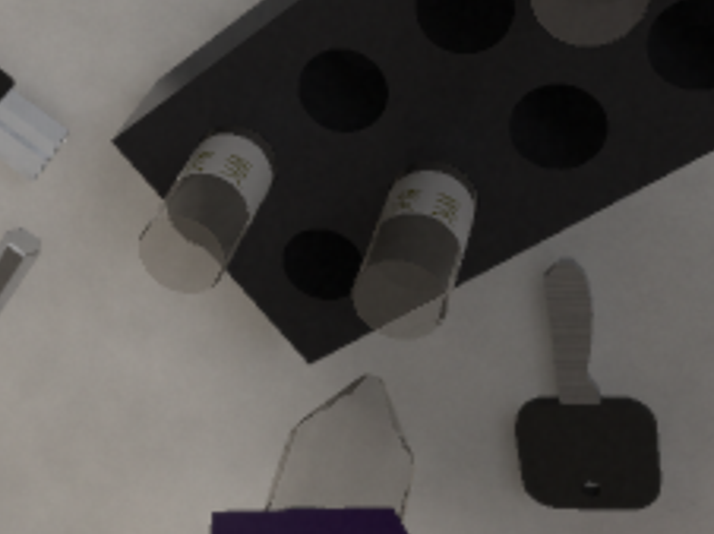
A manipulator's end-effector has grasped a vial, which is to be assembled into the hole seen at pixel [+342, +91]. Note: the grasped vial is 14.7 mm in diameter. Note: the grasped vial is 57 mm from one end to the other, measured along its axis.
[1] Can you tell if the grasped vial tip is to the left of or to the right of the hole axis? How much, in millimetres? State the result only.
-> 20 mm right
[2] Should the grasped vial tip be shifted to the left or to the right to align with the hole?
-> left
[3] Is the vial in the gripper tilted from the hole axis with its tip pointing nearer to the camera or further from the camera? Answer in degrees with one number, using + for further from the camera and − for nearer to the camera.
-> -1
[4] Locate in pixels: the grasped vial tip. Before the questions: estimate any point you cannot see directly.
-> (370, 386)
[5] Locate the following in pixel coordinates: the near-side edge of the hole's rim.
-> (357, 52)
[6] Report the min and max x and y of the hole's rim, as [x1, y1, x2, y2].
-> [297, 48, 388, 132]
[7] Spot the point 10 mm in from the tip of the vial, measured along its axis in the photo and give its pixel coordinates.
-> (354, 441)
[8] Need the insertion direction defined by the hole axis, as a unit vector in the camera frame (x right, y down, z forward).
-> [0.33, -0.54, 0.78]
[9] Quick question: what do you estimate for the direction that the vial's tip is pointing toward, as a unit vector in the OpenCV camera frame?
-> [0.31, -0.56, 0.77]
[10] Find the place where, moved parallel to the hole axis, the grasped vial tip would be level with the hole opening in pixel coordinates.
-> (462, 111)
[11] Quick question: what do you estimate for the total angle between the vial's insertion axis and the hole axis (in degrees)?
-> 2
